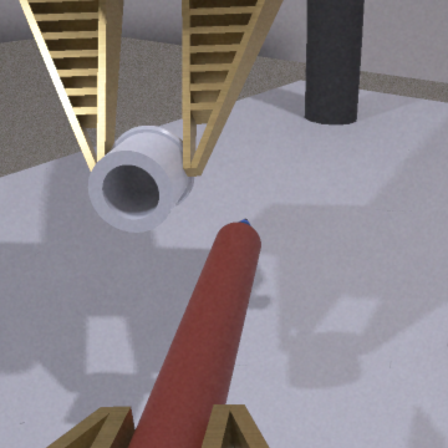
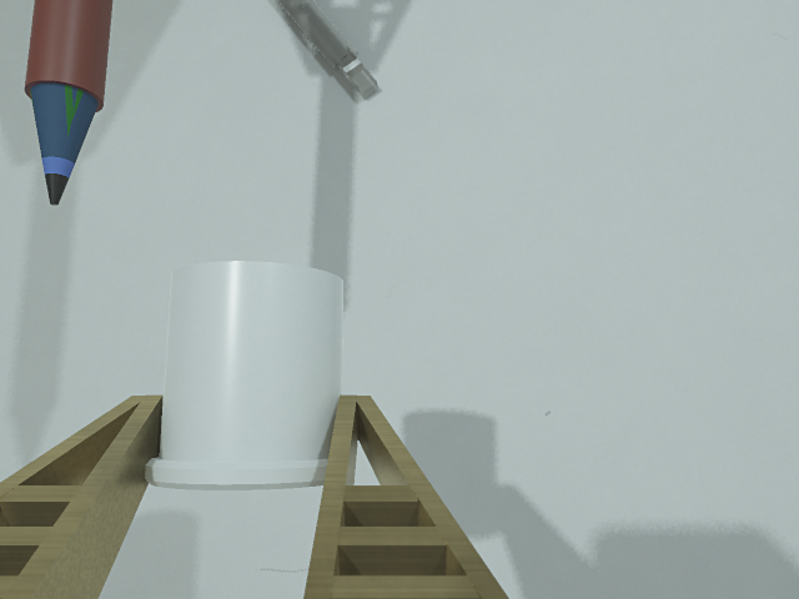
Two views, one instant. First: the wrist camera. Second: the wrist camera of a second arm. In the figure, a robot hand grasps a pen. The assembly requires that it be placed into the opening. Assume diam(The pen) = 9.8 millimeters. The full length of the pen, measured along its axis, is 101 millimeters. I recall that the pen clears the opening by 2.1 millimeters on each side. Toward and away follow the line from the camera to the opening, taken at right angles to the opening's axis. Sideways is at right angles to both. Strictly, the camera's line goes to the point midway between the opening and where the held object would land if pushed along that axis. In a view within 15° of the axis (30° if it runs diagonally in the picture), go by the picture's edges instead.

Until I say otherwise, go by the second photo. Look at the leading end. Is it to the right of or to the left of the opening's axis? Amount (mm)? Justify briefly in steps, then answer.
Leading end at (54, 204), opening at (259, 280)
Gap along the axis ≈ 11.5 mm
Pushed straight in, it lands at (45, 287)
Its miss has a component of 213.0 px to the left
Scale that way ≈ 8.4 px/mm
Offset = 213.0 / 8.4 = 25.4 mm
So: left, 25.4 mm
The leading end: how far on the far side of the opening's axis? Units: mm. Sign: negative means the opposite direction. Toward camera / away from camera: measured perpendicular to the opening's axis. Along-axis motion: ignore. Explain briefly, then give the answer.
The second photo: leading end at (54, 204), opening at (259, 280)
The first photo: leading end at (245, 220), opening at (130, 192)
Let g be the gap along the axis, d the offset away from the second photo's camera, and s the offset to the right in the second photo
s ≈ -25.4 mm
In the second photo it looks 9.0 mm out along the axis: 0.98 g - 0.2 d - 0.03 s = 9.0
In the first photo it looks 22.8 mm across the axis (right is positive): 0.94 d - 0.35 s = 22.8
Solving: g = 11.4 mm, d = 14.8 mm
So: +14.8
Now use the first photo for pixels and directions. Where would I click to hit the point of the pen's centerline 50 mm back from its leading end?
(214, 319)
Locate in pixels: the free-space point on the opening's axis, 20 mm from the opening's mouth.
(106, 218)
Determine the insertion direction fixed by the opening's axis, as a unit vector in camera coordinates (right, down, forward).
[-0.01, -0.43, 0.90]
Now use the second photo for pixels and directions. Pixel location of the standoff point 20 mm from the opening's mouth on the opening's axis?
(266, 130)
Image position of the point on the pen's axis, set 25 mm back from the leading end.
(71, 35)
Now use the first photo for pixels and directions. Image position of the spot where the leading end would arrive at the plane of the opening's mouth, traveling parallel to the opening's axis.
(250, 205)
